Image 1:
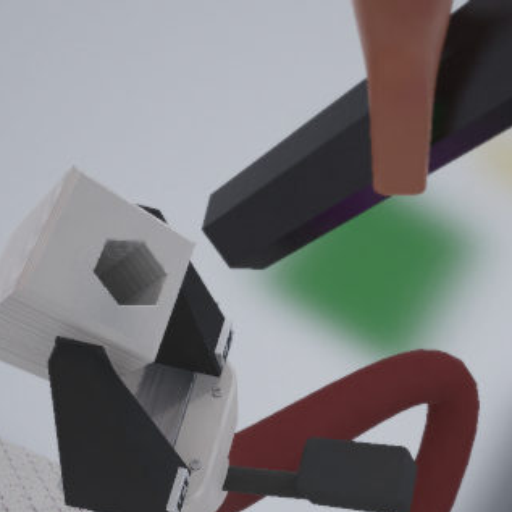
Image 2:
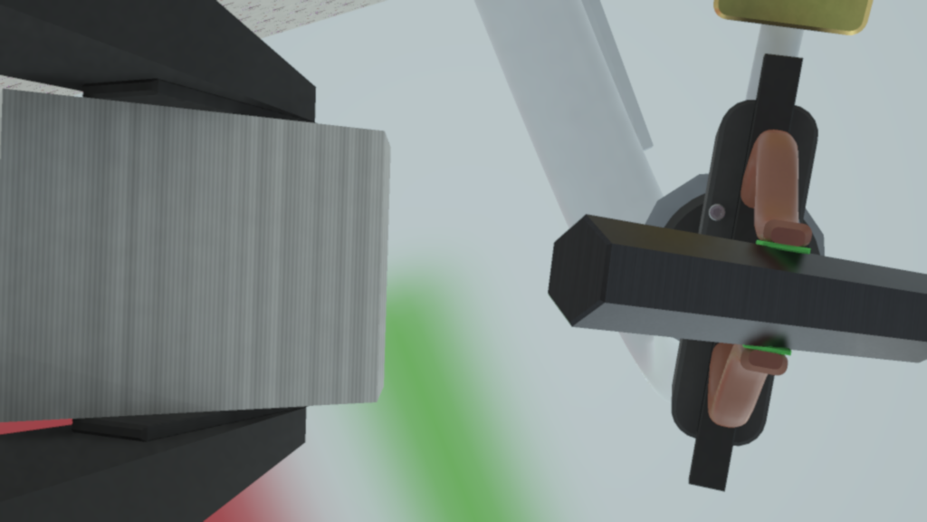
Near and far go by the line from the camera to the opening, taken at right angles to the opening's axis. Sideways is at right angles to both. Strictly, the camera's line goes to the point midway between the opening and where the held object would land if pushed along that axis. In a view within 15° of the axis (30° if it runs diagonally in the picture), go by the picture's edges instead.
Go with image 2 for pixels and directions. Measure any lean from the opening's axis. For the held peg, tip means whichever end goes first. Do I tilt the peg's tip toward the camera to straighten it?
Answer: Yes.
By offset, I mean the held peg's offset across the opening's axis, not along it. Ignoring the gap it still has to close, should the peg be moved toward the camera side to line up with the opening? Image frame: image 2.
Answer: No
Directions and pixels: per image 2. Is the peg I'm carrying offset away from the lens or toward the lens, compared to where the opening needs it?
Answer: It's offset toward the lens.
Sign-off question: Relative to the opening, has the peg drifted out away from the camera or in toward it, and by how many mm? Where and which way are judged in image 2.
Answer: In toward the camera, 6.7 mm
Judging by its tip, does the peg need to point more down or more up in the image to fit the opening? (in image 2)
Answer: down
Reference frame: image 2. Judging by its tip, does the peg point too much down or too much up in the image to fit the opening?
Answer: up
